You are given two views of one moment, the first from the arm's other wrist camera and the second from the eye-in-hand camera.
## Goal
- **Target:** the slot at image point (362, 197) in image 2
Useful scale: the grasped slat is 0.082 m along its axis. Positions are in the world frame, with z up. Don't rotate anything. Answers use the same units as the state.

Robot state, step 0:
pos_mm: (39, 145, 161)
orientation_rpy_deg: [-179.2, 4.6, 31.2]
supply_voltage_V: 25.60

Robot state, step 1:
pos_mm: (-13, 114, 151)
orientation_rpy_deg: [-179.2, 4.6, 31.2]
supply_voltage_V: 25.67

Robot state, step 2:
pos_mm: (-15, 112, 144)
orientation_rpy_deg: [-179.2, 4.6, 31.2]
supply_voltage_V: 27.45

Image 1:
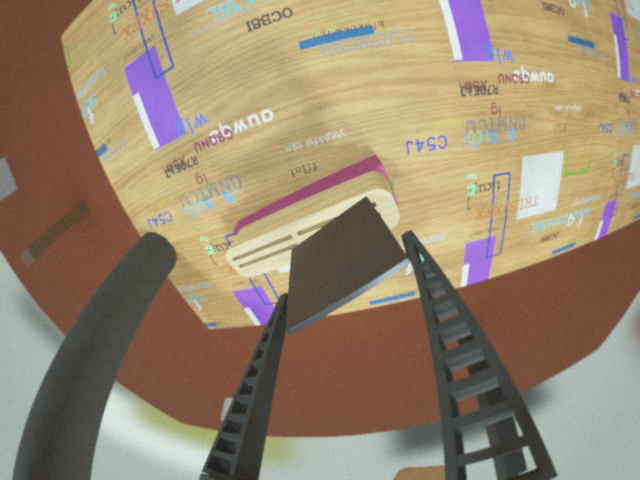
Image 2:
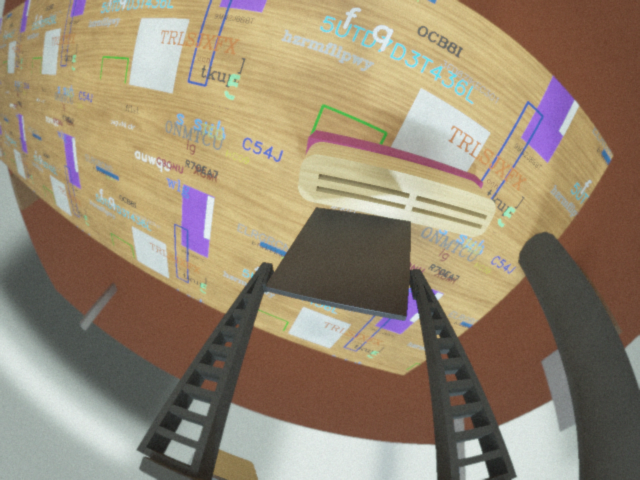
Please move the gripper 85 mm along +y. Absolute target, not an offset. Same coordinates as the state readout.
(-15, 197, 144)

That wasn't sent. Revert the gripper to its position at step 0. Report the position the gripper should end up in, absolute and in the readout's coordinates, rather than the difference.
(39, 145, 161)
